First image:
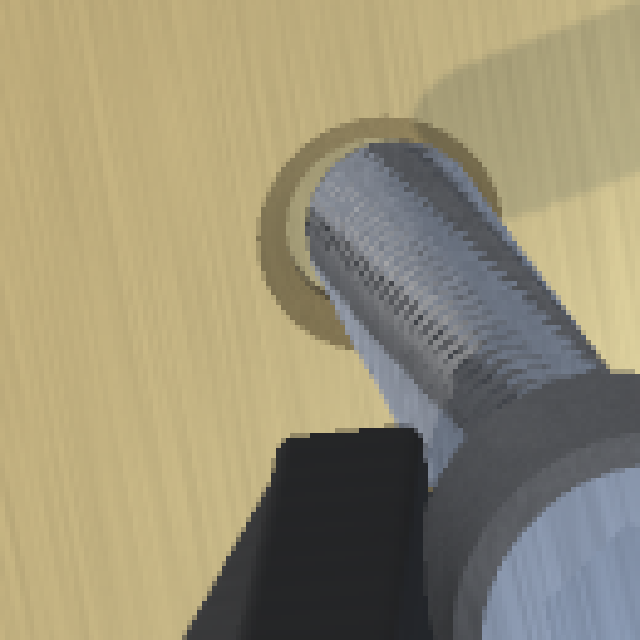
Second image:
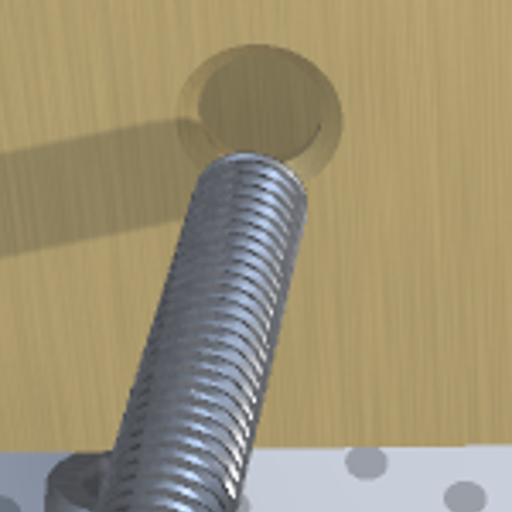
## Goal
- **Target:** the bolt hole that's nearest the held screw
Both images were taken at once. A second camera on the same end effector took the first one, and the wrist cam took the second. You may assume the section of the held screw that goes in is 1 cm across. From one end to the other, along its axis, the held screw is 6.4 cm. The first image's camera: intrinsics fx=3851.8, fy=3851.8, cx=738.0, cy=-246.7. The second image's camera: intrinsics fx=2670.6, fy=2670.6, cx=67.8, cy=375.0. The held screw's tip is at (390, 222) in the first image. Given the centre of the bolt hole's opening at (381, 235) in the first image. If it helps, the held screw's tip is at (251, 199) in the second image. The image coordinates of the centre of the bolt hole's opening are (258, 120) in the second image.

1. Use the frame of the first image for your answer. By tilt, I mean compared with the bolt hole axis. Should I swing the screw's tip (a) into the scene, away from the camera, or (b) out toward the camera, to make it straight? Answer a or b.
b
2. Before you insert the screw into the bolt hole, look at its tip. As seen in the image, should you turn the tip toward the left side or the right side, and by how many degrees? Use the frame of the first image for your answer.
The right side, 4.5 degrees
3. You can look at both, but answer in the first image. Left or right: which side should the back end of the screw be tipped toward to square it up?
Left
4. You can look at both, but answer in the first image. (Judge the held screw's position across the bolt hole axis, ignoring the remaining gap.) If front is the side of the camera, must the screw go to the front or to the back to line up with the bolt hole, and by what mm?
To the back, 3.3 mm.
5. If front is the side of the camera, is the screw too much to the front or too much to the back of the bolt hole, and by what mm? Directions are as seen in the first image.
Too much to the front, 3.3 mm.
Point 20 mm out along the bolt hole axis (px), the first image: (417, 356)
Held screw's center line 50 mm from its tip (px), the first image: (574, 511)
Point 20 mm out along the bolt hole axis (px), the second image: (240, 234)
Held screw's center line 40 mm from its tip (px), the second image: (171, 492)
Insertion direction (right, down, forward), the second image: [0.13, -0.53, 0.84]
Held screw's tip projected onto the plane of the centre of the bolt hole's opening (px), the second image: (258, 156)
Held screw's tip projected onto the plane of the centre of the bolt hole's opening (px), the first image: (377, 179)
